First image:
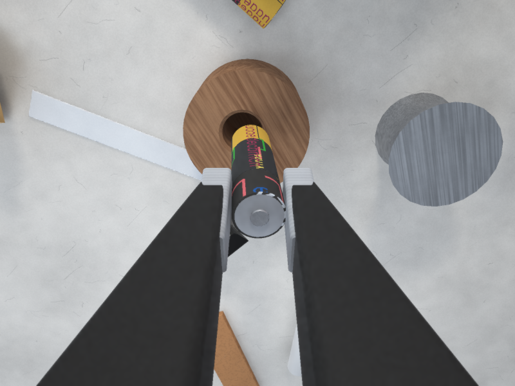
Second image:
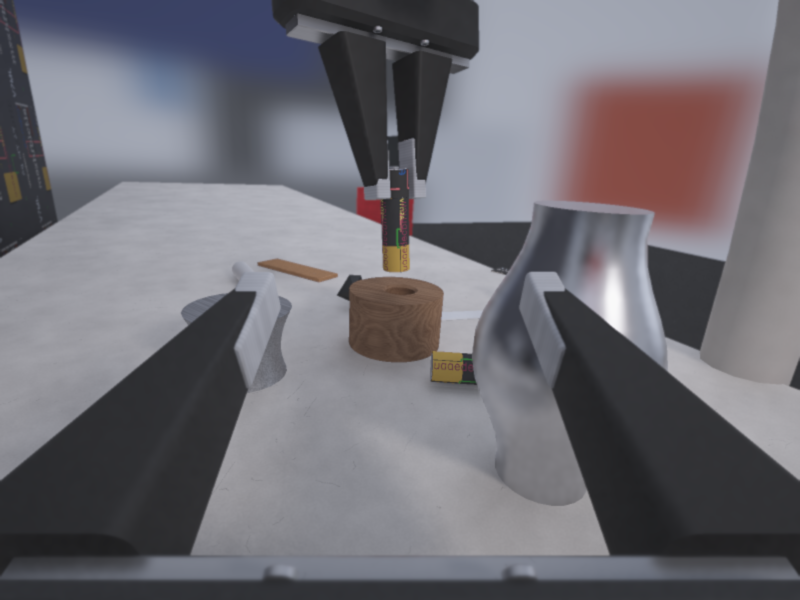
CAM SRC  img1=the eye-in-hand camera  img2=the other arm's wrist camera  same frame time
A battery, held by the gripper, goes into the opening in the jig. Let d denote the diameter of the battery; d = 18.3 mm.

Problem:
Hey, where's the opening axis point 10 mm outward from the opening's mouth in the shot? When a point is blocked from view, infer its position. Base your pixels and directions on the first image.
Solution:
[241, 139]

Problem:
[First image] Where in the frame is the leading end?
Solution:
[250, 143]

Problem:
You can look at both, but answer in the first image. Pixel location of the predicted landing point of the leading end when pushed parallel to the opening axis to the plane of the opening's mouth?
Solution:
[251, 133]

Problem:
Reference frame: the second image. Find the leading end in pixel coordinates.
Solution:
[396, 269]

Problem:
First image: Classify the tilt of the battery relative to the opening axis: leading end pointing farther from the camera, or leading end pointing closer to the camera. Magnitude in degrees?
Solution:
2 degrees closer

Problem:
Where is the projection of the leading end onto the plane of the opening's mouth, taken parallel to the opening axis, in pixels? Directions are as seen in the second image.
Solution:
[395, 290]

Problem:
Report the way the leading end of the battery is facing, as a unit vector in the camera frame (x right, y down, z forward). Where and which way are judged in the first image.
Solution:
[-0.06, -0.49, 0.87]

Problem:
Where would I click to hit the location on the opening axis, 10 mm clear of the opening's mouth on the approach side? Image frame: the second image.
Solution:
[401, 275]

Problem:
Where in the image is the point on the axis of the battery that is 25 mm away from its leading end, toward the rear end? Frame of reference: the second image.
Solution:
[395, 232]

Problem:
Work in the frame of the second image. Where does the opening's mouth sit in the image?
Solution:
[400, 289]

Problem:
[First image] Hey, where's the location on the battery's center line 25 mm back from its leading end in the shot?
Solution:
[253, 165]

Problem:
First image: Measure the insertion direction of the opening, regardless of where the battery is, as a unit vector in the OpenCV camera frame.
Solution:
[0.00, -0.45, 0.89]

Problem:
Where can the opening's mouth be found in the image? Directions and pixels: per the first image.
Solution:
[242, 133]

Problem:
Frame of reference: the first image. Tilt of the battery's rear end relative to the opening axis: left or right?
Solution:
Right

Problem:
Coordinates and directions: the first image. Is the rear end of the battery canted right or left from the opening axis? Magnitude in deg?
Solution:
4 degrees right

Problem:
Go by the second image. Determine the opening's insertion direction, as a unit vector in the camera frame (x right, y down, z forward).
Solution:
[-0.05, 0.95, 0.32]

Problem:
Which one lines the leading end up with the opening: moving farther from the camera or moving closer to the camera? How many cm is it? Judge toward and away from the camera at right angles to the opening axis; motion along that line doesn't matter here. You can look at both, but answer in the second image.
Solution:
0.26 cm farther

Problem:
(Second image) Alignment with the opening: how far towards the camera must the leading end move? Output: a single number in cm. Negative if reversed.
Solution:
-0.26
